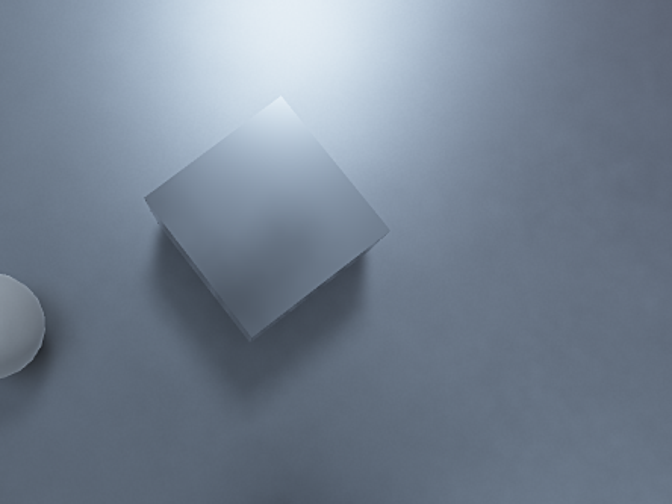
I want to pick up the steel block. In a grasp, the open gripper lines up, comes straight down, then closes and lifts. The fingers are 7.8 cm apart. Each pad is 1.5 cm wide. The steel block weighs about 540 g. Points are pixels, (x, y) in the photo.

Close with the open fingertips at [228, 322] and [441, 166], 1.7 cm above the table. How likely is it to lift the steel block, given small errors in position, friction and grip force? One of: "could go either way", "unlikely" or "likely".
likely
